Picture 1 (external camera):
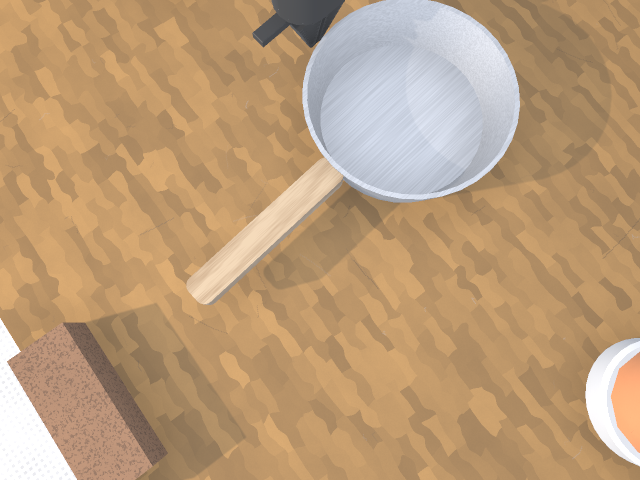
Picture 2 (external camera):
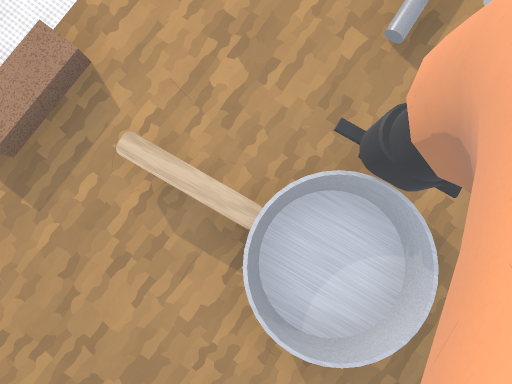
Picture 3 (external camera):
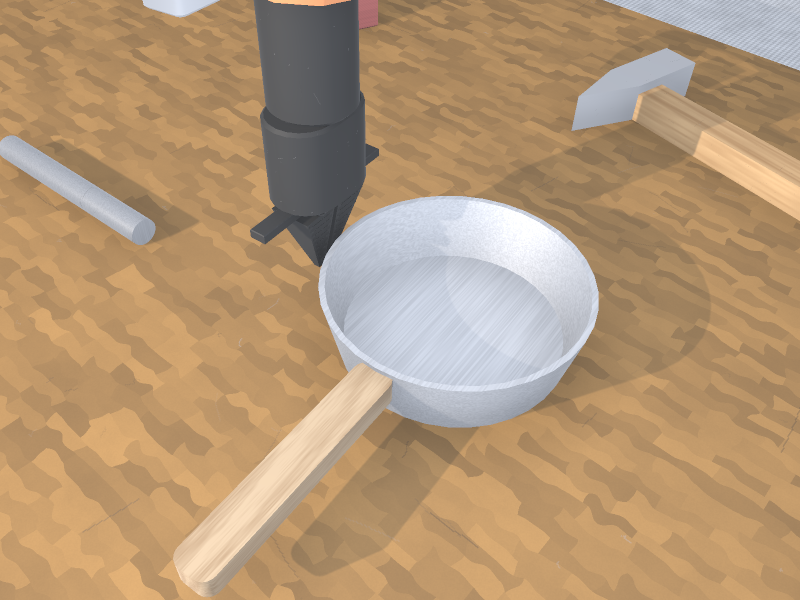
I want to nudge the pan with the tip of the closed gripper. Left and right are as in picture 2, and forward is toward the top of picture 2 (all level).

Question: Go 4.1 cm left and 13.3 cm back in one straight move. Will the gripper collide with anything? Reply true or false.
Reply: true
